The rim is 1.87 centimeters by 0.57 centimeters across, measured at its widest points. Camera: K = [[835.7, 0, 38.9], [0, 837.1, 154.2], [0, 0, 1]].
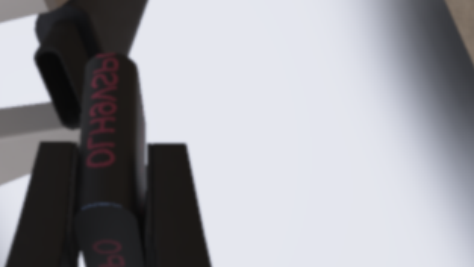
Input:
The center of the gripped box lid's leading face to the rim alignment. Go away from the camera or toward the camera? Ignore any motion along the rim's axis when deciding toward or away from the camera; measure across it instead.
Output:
Away
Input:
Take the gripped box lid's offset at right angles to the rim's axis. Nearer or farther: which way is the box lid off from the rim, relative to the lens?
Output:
Nearer
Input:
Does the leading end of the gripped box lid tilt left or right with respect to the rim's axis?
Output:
Left
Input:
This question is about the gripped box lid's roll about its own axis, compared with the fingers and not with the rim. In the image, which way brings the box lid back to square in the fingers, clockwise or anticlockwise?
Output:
clockwise
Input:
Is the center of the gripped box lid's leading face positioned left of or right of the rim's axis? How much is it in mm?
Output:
Right, 11 mm
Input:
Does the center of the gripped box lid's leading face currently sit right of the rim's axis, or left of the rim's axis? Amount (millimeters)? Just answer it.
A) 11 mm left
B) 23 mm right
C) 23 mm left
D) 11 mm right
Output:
D
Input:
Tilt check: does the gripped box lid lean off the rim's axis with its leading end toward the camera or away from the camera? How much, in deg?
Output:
Toward, 15°
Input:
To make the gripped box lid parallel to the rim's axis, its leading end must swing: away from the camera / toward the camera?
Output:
Away
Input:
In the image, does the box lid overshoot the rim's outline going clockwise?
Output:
Yes.
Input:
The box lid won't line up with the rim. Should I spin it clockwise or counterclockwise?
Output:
Spin it 15° counterclockwise.
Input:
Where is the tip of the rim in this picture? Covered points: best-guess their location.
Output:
(60, 89)
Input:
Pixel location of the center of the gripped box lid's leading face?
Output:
(116, 97)
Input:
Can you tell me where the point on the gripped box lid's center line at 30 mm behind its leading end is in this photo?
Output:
(111, 226)
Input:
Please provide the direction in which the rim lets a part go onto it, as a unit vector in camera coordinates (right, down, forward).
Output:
[0.23, -0.48, 0.85]
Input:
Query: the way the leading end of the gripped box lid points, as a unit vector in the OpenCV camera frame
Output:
[0.09, -0.74, 0.66]
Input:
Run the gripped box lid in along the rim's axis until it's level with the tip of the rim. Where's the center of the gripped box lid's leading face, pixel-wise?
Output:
(121, 81)
